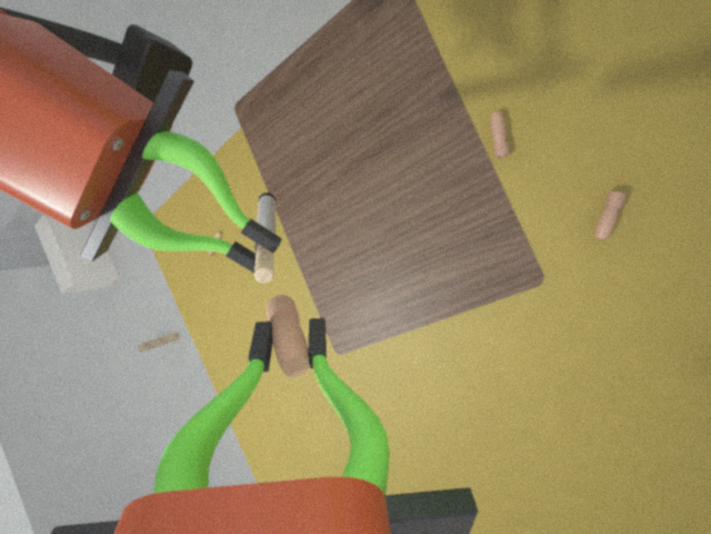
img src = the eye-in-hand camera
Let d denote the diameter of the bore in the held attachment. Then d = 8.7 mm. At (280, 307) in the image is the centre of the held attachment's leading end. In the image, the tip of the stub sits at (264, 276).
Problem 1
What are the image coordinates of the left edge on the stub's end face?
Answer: (256, 276)

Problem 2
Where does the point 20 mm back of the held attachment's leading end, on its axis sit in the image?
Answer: (287, 333)

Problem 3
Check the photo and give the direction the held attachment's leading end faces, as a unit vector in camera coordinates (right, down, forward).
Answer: [-0.31, -0.43, 0.85]

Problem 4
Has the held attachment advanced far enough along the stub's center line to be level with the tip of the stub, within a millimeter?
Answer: no

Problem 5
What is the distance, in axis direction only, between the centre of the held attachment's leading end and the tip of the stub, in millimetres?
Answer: 12.4 mm

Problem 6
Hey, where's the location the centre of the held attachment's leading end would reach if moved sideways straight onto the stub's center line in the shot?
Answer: (263, 291)

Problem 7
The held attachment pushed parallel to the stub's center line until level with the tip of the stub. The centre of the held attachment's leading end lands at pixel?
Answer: (280, 291)

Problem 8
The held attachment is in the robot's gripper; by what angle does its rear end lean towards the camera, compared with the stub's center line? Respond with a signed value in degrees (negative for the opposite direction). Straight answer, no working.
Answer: 4

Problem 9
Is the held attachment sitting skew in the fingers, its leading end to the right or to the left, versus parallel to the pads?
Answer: left

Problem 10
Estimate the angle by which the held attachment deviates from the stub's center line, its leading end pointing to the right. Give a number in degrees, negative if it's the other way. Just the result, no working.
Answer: -7

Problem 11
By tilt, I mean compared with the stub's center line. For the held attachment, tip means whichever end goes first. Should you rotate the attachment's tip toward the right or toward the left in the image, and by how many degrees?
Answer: Toward the right, 7°

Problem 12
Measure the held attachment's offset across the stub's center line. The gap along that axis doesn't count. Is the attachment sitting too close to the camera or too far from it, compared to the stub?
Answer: Too far

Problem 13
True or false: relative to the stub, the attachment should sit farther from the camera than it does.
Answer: False
